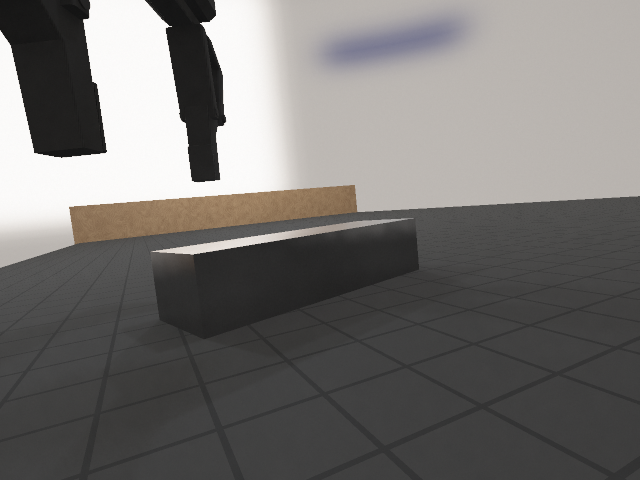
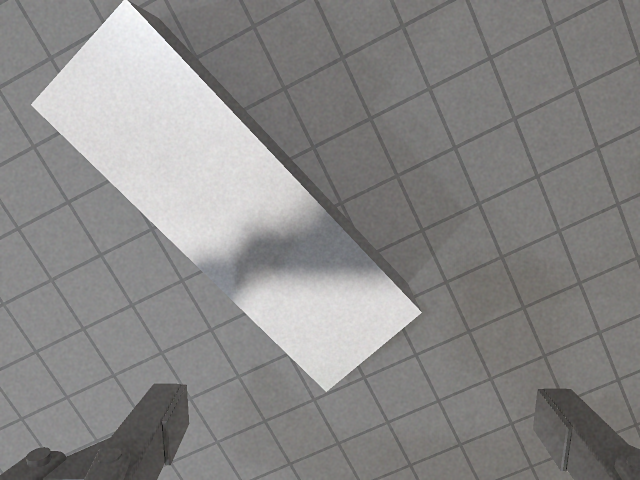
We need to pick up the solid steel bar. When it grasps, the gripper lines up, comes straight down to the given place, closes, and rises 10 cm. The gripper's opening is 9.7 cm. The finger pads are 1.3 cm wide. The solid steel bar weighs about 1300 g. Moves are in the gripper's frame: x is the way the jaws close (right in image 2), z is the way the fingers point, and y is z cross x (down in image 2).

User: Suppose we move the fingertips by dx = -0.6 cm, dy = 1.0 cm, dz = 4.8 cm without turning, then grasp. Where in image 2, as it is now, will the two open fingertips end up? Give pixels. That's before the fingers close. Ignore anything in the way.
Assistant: [209, 355] and [465, 358]

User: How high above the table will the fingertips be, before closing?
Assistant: 1.3 cm

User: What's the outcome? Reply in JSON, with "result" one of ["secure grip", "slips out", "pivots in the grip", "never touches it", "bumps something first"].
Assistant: {"result": "slips out"}
